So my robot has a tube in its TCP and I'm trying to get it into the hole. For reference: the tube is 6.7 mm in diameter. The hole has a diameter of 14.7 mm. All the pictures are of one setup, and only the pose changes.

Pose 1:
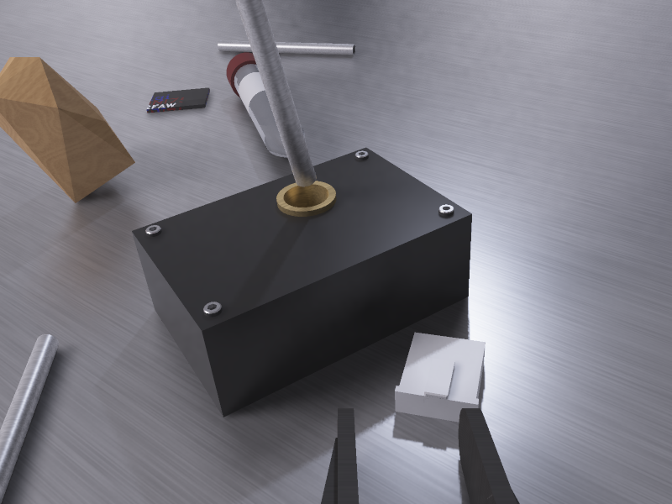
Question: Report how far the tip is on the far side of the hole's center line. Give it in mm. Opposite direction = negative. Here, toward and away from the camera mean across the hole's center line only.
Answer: 0.1
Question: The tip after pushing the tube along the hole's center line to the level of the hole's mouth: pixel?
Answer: (308, 195)

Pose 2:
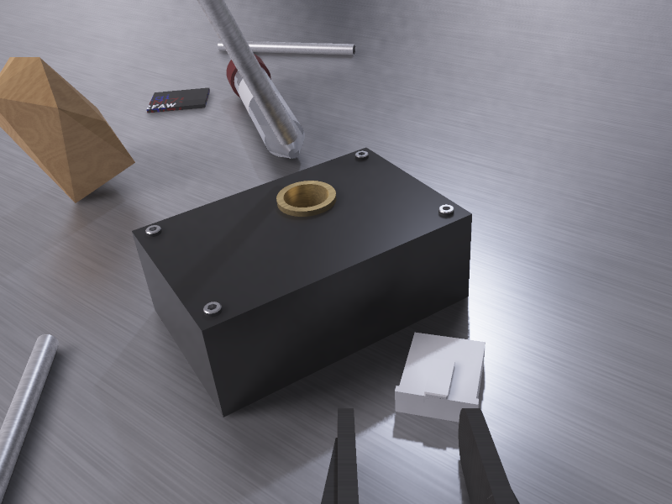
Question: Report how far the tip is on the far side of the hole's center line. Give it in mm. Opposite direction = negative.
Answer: 21.3
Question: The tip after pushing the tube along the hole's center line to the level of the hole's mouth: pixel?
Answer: (292, 165)

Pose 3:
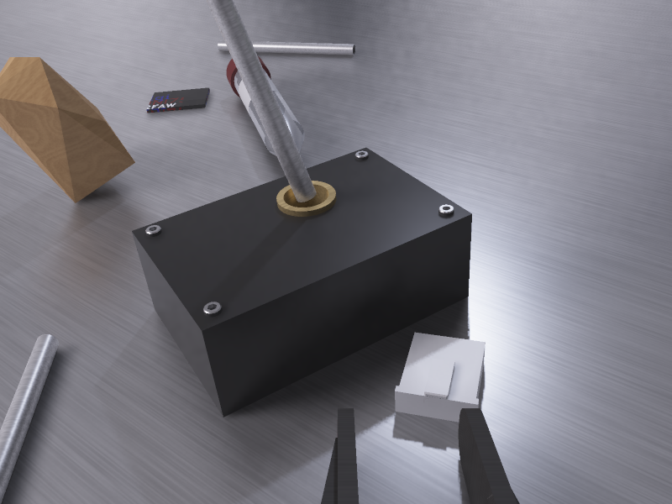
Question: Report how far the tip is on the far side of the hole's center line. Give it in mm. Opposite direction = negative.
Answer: -2.2
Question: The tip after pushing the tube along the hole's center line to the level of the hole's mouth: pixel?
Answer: (306, 199)

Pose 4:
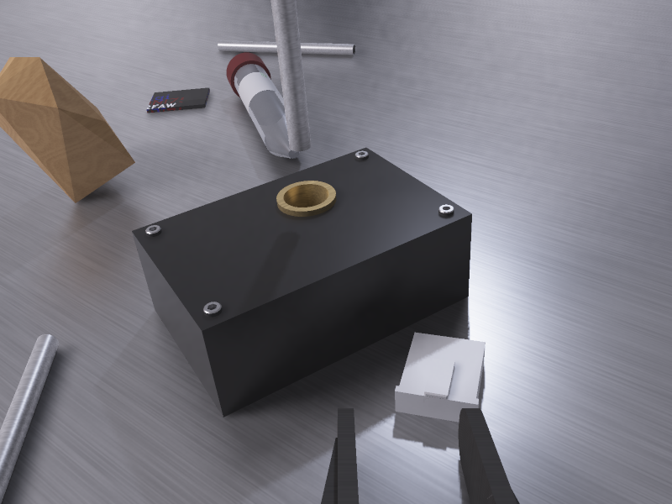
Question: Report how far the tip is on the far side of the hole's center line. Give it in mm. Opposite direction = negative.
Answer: 0.0
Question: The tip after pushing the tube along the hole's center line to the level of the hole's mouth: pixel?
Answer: (306, 195)

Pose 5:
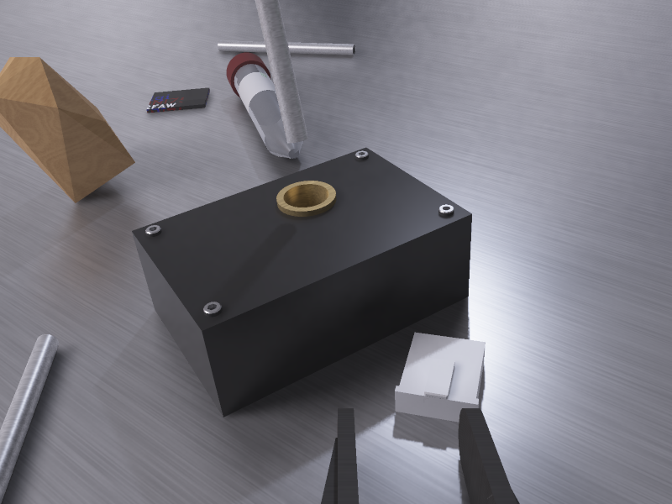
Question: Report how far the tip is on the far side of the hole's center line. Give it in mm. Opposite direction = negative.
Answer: 4.1
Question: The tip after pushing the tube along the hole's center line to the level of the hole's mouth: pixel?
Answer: (303, 189)

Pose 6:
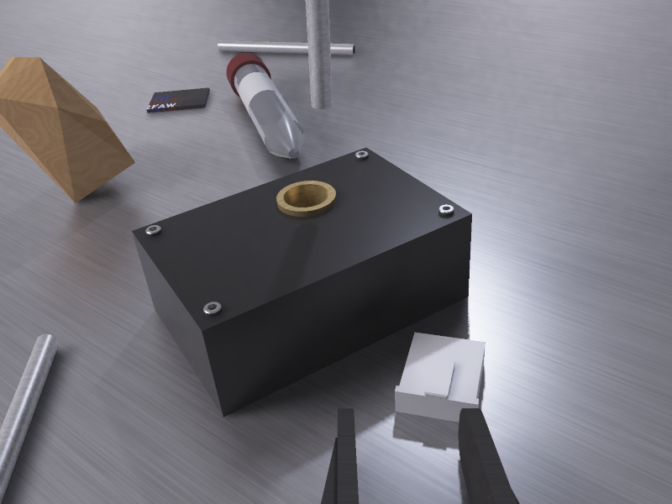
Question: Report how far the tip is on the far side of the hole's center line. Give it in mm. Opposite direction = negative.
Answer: 11.7
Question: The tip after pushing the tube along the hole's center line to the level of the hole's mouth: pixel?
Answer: (328, 175)

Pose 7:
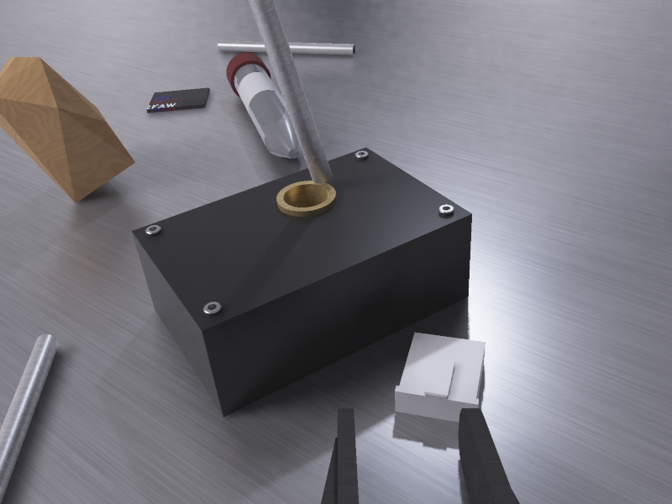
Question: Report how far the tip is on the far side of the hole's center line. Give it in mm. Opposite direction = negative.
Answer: 6.5
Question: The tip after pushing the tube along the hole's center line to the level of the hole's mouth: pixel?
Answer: (322, 183)
